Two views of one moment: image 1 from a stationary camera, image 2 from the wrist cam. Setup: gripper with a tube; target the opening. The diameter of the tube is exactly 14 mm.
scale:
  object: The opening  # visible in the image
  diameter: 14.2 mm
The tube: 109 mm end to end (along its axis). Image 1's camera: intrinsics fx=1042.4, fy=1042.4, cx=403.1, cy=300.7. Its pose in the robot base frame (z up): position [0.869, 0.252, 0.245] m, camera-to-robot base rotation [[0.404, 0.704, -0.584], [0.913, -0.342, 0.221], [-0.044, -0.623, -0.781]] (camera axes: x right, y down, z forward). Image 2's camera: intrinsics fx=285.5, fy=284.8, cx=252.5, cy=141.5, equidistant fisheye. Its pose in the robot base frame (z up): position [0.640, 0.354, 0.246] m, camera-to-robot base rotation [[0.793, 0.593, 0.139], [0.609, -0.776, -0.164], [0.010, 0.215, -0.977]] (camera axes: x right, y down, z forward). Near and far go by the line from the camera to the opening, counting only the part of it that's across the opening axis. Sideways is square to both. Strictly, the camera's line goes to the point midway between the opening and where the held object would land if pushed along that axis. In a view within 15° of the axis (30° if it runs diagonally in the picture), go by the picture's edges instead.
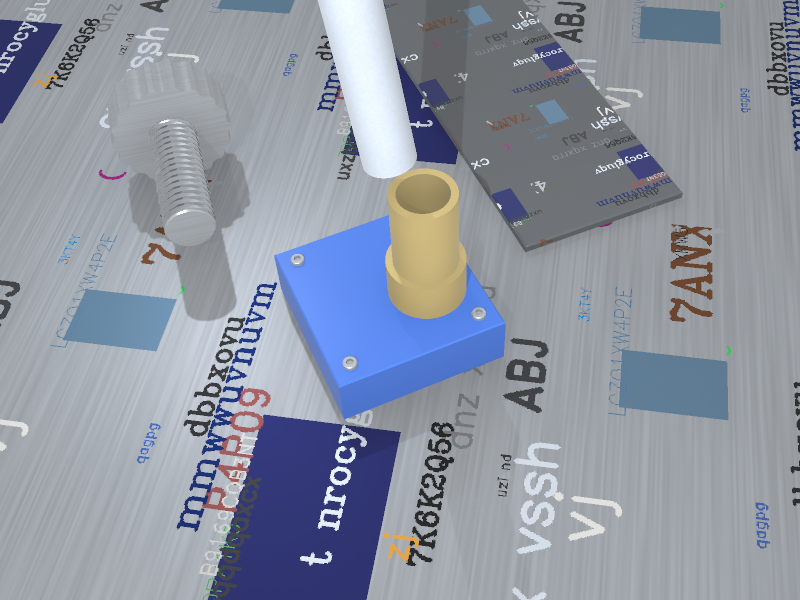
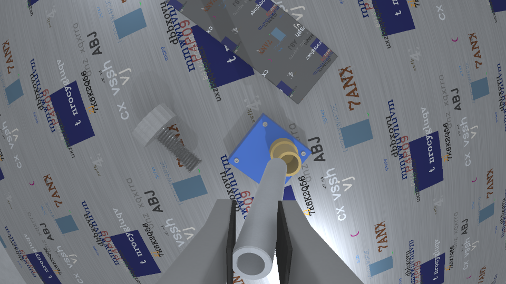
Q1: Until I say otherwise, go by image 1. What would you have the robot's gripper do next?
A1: Swing the tube's back end 8 degrees right and 5 degrees to the near side, pivoting on its tip. Move the tube 8 mm right and 5 mm to the near side. Then slide it straight in.
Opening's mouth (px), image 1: [423, 193]
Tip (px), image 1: [389, 160]
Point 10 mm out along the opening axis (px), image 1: [421, 165]
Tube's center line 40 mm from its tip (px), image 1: [355, 22]
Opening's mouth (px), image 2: [288, 164]
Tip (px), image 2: [276, 167]
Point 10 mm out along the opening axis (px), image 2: [290, 168]
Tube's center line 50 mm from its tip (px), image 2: [269, 195]
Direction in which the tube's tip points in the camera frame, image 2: [0.15, -0.20, 0.97]
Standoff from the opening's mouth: 8 mm
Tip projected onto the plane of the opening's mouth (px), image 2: [275, 164]
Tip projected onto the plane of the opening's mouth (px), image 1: [391, 182]
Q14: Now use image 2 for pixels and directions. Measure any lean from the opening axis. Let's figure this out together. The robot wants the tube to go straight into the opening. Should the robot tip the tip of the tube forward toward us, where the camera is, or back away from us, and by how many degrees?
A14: Forward toward us, 4 degrees.
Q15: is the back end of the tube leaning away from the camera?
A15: no
